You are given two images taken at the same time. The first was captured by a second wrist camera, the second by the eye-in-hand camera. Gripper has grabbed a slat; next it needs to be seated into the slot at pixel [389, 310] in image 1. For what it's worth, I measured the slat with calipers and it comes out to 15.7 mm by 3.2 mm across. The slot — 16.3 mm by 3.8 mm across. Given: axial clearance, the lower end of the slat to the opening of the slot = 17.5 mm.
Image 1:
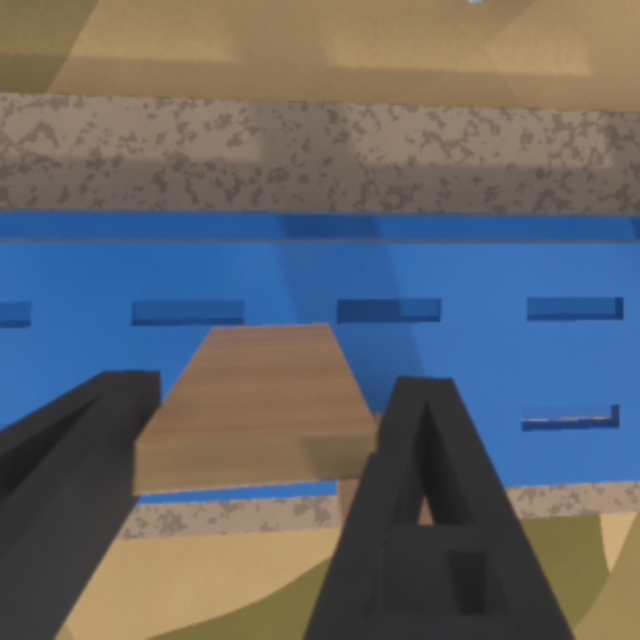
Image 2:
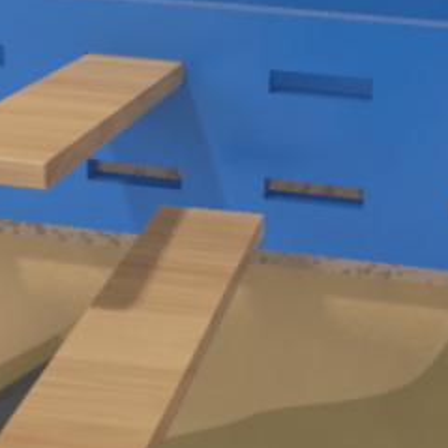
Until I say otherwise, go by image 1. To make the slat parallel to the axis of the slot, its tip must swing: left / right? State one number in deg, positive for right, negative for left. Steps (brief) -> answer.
Tip at [270, 337]
50 mm back along its center line: [266, 379]
If it were straight, that would be at [258, 440]
The difference has a component of 7.7 px right
At about 10.23 px/mm, that's 7.7 / 10.23 = 0.8 mm
Its back end leans asin(0.8 / 50) = 1° that way, so its tip points left
Answer: 1

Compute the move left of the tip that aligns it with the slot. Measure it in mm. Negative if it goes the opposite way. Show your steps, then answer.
Tip at [270, 337], slot at [389, 310]
Gap along the axis ≈ 17.5 mm
Pushed straight in, it lands at [273, 313]
Its miss has a component of 116.2 px left
Scale that way ≈ 6.59 px/mm
Offset = 116.2 / 6.59 = 17.6 mm
Answer: -17.6

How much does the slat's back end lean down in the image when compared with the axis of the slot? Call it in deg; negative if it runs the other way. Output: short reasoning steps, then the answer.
Tip at [270, 337]
50 mm back along its center line: [266, 379]
If it were straight, that would be at [258, 440]
The difference has a component of 58.9 px up in the image
At about 9.94 px/mm, that's 58.9 / 9.94 = 5.9 mm
Its back end leans asin(5.9 / 50) = 7° that way, so its tip points down in the image
Answer: -7
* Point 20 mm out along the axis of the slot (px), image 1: [398, 337]
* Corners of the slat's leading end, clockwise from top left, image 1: [212, 327], [328, 322], [327, 346], [211, 351]
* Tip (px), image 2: [212, 219]
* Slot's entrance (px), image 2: [133, 174]
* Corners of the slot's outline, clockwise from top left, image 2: [86, 158], [181, 168], [181, 190], [86, 180]
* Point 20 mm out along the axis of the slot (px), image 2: [93, 212]
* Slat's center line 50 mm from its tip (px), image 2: [97, 413]
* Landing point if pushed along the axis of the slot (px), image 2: [238, 184]
